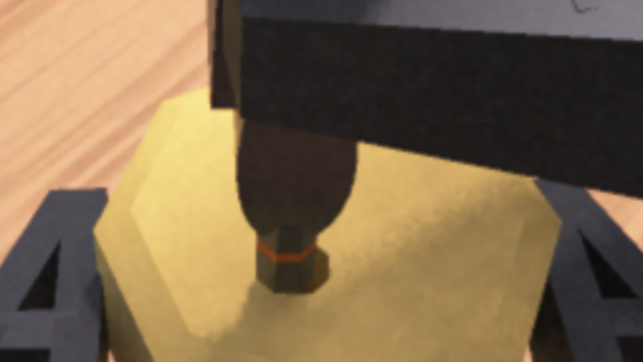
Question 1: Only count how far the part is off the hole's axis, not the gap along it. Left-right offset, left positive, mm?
0.8 mm

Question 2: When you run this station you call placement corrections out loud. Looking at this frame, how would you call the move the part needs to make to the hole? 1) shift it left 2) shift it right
2

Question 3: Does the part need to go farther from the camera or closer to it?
Farther from the camera, by 1.2 mm.
